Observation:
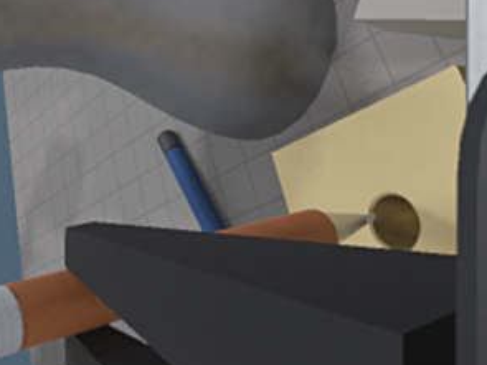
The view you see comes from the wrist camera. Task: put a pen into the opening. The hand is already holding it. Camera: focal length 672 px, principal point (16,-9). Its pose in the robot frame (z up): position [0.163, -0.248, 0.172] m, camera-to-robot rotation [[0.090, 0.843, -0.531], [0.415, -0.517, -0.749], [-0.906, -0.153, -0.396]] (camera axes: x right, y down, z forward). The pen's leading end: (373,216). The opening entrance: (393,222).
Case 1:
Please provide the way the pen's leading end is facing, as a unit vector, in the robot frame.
[-0.19, -0.02, -0.98]

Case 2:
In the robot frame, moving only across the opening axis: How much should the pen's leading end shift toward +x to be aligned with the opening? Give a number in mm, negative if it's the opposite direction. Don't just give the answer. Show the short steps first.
Move toward the bottom of the picture ≈ 1.1 mm, along [0.96, -0.27, 0.00]
Move away from the viewer ≈ -1.2 mm, along [-0.27, -0.96, 0.00]
x: 1.1 × 0.96 + -1.2 × -0.27 = 1.4 mm
Final answer: 1.4

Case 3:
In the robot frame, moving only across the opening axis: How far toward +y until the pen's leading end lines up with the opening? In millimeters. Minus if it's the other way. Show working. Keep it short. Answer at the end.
Move toward the bottom of the picture ≈ 1.1 mm, along [0.96, -0.27, 0.00]
Move away from the viewer ≈ -1.2 mm, along [-0.27, -0.96, 0.00]
y: 1.1 × -0.27 + -1.2 × -0.96 = 0.9 mm
Final answer: 0.9

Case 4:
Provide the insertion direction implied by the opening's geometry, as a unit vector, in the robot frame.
[0.00, 0.00, -1.00]

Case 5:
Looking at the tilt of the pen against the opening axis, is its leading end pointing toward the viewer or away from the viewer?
Away

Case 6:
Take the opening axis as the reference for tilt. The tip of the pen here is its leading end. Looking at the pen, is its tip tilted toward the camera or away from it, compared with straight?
away

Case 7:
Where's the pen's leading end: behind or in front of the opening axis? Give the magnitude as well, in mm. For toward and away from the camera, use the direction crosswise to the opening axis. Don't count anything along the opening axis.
Behind, 1.2 mm

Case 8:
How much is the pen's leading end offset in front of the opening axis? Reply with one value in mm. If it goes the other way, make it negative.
-1.2

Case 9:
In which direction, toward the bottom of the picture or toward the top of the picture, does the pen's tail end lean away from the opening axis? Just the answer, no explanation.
Down

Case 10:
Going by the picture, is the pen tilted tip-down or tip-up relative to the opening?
tip-up

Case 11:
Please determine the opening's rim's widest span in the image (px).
58 px

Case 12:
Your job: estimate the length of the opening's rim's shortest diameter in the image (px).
45 px

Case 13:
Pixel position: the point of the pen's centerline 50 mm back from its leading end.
(217,260)

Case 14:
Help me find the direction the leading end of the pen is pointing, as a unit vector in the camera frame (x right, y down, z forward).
[0.87, 0.00, 0.50]

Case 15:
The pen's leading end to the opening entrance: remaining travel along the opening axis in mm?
4.7 mm

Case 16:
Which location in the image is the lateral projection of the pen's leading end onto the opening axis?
(379,221)

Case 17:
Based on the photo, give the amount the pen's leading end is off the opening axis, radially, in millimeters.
1.6 mm
